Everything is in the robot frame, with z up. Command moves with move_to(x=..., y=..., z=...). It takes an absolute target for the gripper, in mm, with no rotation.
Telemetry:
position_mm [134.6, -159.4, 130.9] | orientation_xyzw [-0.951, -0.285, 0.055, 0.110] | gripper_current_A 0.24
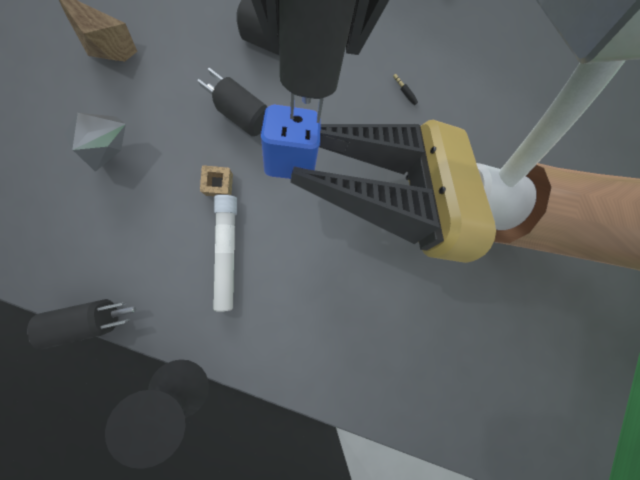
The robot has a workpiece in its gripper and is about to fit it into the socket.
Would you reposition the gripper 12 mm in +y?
move_to(x=134.6, y=-147.4, z=130.9)
